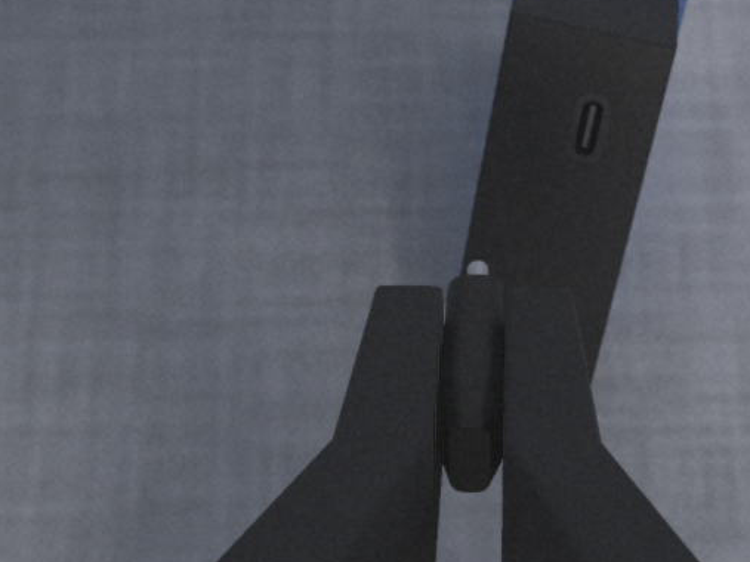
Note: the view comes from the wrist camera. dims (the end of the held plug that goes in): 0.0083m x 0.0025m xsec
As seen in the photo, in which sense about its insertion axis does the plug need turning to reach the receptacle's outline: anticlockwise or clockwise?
clockwise
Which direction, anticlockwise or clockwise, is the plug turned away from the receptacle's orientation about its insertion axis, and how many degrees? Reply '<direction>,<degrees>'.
anticlockwise,9
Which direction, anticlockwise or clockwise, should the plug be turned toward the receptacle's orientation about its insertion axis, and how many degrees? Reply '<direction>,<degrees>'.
clockwise,9
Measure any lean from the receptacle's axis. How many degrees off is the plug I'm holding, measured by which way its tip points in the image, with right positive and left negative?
-7°
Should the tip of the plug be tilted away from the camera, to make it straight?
Yes
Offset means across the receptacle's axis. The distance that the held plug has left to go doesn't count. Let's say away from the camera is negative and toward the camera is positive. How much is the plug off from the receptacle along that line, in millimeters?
-5.5 mm
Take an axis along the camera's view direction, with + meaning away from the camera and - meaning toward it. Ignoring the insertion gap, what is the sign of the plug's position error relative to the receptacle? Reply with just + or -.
+
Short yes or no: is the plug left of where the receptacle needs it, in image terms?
Yes
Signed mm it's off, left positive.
9.5 mm
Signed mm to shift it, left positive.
-9.5 mm
